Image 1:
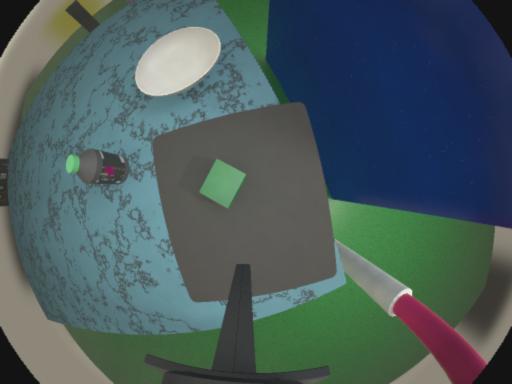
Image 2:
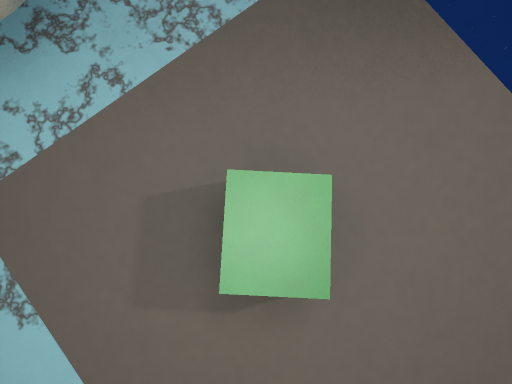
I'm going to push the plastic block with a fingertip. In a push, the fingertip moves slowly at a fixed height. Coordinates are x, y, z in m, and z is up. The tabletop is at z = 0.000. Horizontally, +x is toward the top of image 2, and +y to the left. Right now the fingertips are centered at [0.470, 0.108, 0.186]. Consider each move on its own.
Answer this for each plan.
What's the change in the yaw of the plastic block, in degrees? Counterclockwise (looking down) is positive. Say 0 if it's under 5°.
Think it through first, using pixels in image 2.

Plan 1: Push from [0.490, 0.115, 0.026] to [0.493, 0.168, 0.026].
Center of mass: [274, 232]
Path: [400, 274] to [297, 269]
Looking along the push, its line passes 0.018 m left of the center of mass.
Pushing on the left turns it clockwise.
Answer: -20

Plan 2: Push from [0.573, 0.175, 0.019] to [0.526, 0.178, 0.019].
Center of mass: [274, 232]
Path: [279, 124] to [276, 206]
The line of the push goes through the center of mass.
That leaves almost no lever to turn it.
Answer: 0

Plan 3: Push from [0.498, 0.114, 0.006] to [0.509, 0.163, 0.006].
Center of mass: [274, 232]
Path: [384, 257] to [300, 237]
Looking along the push, its line passes 0.001 m right of the center of mass.
That leaves almost no lever to turn it.
Answer: 0

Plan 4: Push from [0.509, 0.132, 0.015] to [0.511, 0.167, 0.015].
Center of mass: [274, 232]
Path: [358, 237] to [296, 234]
The line of the push goes through the center of mass.
That leaves almost no lever to turn it.
Answer: 0

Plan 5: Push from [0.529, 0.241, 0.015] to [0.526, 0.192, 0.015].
Center of mass: [274, 232]
Path: [164, 201] to [250, 206]
Looking along the push, its line passes 0.014 m left of the center of mass.
Pushing on the left turns it clockwise.
Answer: -12

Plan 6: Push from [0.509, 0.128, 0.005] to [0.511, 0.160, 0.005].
Center of mass: [274, 232]
Path: [360, 237] to [305, 234]
The line of the push goes through the center of mass.
That leaves almost no lever to turn it.
Answer: 0
